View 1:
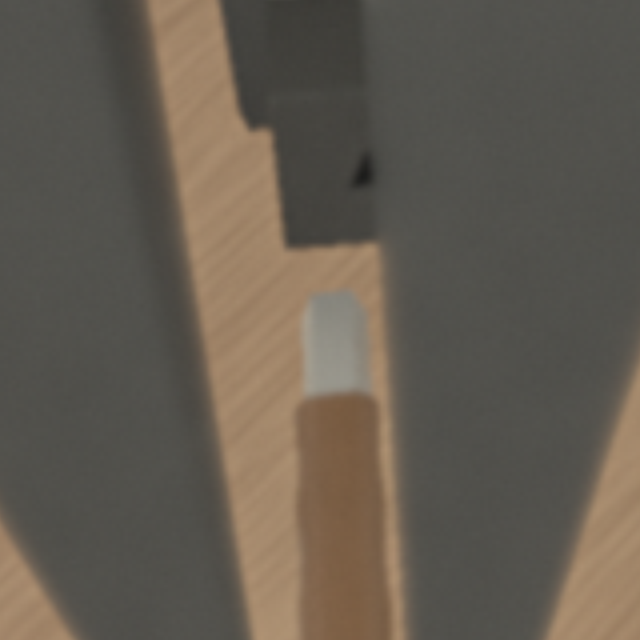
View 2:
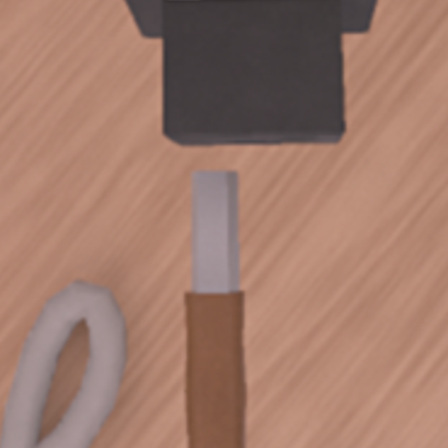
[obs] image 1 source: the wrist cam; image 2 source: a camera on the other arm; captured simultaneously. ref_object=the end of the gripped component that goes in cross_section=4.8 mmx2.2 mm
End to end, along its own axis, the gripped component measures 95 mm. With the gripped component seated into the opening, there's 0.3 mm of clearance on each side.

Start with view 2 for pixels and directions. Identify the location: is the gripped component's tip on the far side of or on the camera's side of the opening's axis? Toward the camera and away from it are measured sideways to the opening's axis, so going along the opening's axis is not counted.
Far side
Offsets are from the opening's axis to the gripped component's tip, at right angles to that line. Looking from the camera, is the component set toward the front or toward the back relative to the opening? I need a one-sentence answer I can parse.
It is set toward the back.
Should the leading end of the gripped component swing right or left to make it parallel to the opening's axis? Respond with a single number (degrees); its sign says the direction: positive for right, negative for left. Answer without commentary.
0.0
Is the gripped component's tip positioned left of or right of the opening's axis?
Left
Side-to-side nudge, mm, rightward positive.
4.3 mm
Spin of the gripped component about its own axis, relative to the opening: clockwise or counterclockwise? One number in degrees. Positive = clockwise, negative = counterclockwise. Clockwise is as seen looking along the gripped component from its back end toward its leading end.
-2.7
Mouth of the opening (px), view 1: [390, 170]
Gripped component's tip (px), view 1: [333, 302]
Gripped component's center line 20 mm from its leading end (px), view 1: [340, 499]
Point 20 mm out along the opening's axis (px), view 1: [404, 364]
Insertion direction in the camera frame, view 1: [-0.02, -0.81, 0.59]
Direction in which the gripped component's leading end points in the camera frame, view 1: [-0.02, -0.81, 0.59]
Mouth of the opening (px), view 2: [256, 141]
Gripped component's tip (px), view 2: [213, 171]
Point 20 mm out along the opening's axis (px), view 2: [261, 367]
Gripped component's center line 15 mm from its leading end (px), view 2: [214, 326]
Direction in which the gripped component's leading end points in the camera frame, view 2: [-0.01, -0.98, 0.20]
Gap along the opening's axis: 0.0023 m
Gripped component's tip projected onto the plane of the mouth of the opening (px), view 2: [212, 147]
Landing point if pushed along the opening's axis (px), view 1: [332, 282]
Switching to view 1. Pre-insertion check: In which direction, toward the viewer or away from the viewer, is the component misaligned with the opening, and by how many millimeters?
Away from the viewer, 9.4 mm
